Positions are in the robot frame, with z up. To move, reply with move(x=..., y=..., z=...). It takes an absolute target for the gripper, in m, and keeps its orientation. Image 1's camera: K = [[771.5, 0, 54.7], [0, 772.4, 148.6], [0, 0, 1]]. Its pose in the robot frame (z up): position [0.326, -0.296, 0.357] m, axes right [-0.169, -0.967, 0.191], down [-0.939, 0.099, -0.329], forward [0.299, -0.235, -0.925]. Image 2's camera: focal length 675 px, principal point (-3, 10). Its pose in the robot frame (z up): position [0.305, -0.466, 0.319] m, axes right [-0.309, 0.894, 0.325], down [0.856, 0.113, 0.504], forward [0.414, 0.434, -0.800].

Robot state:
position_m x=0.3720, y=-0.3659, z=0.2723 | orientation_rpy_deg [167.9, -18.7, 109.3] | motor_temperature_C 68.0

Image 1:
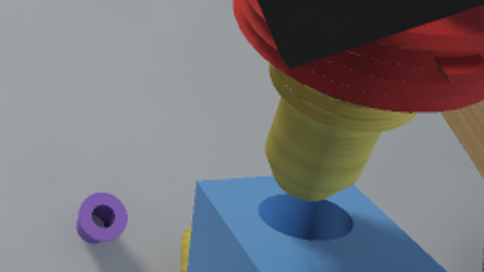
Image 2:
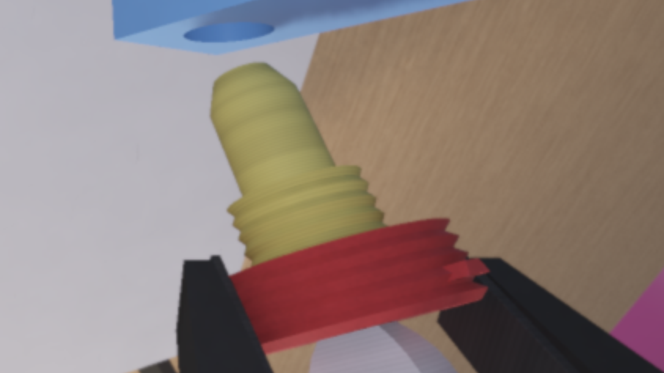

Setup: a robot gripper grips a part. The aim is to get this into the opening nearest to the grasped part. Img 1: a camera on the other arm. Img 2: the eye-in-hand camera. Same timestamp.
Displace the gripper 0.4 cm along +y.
move(x=0.3720, y=-0.3619, z=0.2723)

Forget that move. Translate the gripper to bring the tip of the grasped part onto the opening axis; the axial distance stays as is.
move(x=0.3723, y=-0.3677, z=0.2720)
